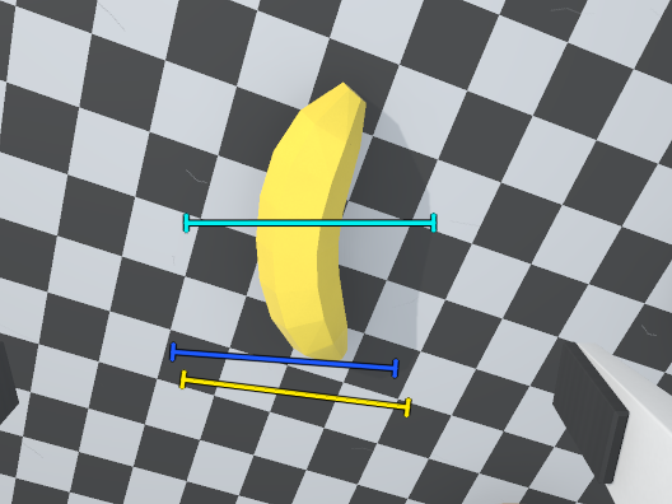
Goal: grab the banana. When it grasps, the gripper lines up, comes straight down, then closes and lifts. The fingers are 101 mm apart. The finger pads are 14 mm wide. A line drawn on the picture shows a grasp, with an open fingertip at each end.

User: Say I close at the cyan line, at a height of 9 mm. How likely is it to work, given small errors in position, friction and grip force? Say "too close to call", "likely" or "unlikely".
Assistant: likely
